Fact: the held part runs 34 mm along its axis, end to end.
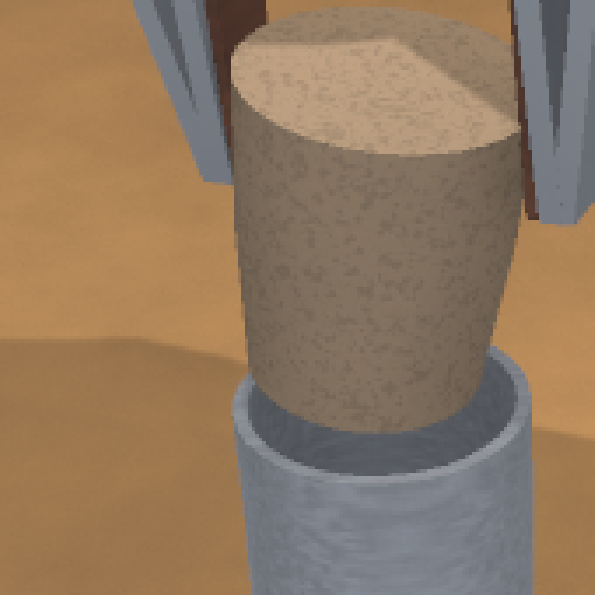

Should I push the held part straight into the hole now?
Not yet. Swing the held part's top 7 degrees left and 3 degrees away from the camera, pivoting on its bottom. Move the held part 1.7 mm right and 3.2 mm away from the camera. Then slide it straight in.
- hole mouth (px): [382, 399]
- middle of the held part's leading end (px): [365, 364]
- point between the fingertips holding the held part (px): [402, 183]
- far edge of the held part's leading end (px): [362, 300]
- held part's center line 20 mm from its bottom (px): [378, 204]
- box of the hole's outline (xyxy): [247, 330, 517, 475]
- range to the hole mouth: 25.0 cm
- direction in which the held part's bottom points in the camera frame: [-0.10, 0.75, 0.65]
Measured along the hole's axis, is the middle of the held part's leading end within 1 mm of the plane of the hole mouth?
no
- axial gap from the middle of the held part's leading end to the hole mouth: 6.7 mm
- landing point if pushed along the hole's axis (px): [368, 415]
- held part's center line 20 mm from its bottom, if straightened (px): [355, 199]
